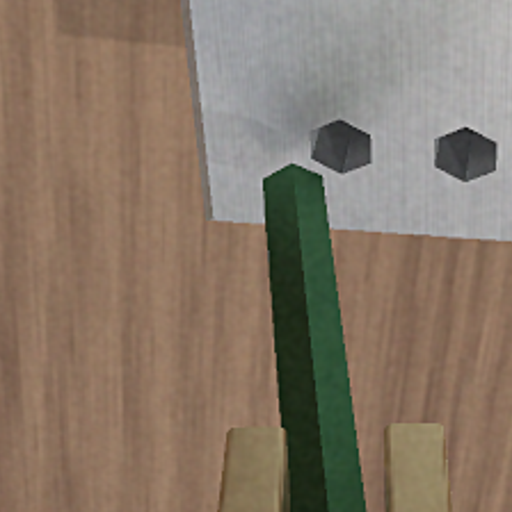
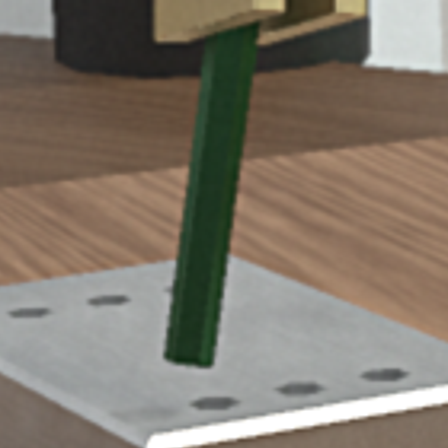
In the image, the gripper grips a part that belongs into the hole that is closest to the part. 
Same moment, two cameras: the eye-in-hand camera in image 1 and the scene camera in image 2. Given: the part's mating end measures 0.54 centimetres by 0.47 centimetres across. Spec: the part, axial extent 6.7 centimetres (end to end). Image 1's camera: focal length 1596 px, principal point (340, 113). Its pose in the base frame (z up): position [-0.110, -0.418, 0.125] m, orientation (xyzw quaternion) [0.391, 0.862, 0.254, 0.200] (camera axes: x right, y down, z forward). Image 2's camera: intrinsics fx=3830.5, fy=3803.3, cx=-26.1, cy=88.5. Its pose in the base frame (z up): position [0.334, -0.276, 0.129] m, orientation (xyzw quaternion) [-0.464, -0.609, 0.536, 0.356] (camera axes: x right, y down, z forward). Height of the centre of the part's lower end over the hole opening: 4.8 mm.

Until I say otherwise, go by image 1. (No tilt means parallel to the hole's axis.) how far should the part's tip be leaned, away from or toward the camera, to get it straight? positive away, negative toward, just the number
-7°
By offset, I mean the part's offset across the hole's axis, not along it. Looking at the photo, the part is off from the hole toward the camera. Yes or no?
No
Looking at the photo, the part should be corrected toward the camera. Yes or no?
Yes
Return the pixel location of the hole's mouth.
(340, 147)
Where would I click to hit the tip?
(292, 188)
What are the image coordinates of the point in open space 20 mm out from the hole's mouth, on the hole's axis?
(298, 320)
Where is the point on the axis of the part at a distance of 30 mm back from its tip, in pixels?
(321, 468)
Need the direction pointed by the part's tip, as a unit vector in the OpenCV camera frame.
[-0.08, -0.54, 0.83]
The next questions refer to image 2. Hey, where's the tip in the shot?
(188, 364)
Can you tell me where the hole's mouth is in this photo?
(214, 403)
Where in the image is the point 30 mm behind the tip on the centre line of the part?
(226, 79)
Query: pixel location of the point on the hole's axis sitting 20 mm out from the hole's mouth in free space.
(204, 217)
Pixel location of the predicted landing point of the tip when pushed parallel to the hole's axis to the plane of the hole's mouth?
(190, 409)
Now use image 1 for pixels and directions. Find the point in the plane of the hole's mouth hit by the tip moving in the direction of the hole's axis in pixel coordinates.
(302, 151)
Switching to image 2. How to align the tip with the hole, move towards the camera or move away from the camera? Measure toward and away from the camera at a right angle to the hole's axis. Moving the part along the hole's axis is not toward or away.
away
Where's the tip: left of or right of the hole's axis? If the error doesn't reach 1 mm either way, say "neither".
left
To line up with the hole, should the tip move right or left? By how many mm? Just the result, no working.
right, 3 mm
